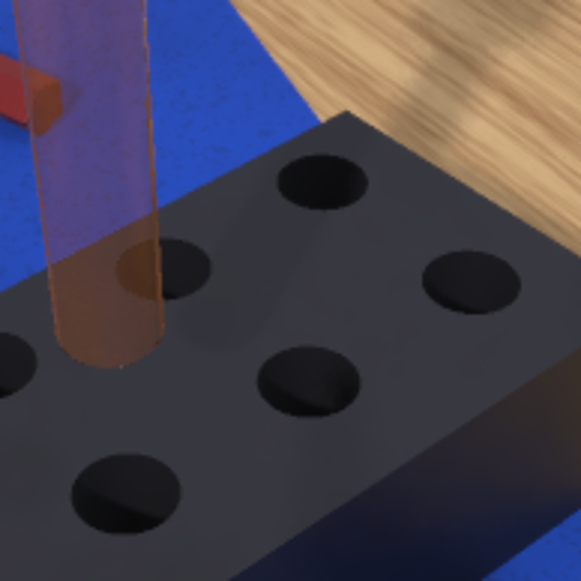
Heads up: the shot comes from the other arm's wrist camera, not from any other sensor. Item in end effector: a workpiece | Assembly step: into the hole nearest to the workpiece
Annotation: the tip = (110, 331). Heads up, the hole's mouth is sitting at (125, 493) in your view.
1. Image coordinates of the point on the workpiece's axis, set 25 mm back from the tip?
(98, 202)
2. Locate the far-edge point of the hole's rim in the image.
(122, 453)
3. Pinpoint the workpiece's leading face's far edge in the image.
(107, 297)
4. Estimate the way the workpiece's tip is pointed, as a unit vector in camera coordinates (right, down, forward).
[0.04, 0.65, 0.76]
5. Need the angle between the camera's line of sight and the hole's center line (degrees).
42.4
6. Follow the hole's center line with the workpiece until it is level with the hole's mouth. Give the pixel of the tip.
(123, 493)
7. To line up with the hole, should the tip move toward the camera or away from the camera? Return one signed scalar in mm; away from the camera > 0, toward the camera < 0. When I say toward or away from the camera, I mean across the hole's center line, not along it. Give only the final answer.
-0.1
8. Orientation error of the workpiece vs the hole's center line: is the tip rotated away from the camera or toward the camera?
Away
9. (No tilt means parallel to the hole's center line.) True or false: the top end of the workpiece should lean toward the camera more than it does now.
False
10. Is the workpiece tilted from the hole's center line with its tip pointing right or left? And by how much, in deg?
0.6 degrees right
